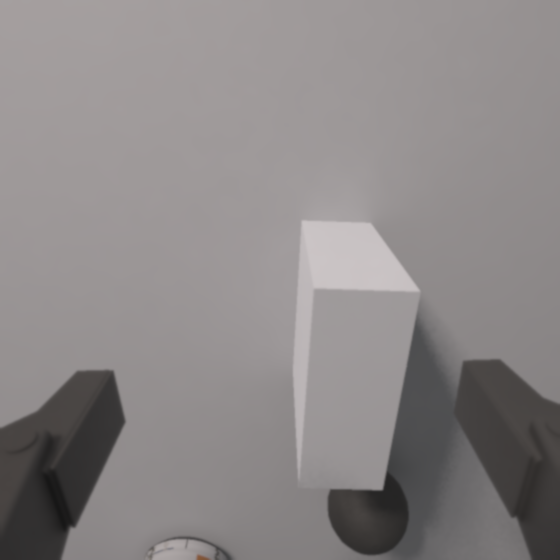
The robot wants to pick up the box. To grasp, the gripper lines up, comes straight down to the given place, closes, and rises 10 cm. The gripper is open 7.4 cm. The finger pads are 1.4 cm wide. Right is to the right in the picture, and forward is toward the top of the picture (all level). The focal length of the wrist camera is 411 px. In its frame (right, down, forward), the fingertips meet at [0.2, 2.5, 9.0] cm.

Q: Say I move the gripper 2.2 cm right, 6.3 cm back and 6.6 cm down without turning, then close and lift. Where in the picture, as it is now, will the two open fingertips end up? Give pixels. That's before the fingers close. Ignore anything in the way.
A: [249, 410] and [422, 406]

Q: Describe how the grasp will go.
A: It's held firmly, and lifts cleanly.

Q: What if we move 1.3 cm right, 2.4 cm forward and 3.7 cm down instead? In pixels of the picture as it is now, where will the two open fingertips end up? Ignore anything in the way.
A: [201, 237] and [468, 229]

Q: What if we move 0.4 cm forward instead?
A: [117, 380] and [461, 371]

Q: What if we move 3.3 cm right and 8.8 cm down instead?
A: [274, 256] and [452, 250]

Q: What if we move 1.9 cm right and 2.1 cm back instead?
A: [212, 467] and [520, 459]
